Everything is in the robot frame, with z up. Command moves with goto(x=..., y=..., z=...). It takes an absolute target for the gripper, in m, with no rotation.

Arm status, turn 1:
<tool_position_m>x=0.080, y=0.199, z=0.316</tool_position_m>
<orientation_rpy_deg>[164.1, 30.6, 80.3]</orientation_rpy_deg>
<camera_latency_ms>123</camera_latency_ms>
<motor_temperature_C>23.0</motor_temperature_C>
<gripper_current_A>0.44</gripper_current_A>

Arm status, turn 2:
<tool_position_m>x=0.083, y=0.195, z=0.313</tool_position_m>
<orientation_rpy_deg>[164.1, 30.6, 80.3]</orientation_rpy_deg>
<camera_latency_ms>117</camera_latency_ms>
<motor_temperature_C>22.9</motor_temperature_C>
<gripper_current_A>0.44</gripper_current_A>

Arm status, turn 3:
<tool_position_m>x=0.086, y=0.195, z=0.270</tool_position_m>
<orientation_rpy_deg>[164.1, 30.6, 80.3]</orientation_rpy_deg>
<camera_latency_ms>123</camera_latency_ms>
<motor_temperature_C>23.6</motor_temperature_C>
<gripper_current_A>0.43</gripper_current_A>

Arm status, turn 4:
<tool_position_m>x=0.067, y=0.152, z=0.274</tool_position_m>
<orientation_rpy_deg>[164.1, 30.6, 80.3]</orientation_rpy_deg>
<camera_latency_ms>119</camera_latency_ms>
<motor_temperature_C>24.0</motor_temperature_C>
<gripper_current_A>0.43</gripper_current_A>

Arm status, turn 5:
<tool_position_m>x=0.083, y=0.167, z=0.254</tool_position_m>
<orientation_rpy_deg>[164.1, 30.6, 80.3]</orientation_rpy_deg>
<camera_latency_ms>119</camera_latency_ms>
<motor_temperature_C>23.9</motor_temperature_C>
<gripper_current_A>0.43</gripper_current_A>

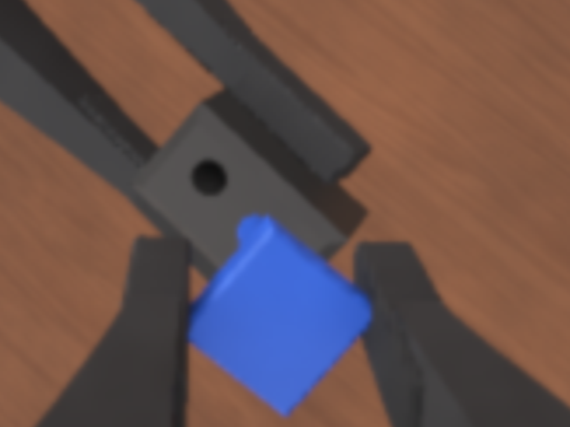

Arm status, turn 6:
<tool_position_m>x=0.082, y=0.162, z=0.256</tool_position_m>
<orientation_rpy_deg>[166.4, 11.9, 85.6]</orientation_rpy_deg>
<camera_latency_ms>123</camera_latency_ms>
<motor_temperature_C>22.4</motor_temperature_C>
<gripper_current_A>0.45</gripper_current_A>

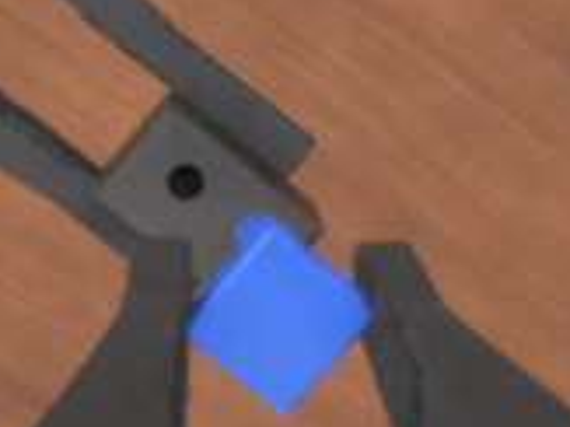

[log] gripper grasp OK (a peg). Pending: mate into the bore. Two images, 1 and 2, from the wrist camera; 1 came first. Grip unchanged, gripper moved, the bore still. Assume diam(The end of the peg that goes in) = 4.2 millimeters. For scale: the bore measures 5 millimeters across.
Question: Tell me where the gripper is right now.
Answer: x=0.082, y=0.162, z=0.256
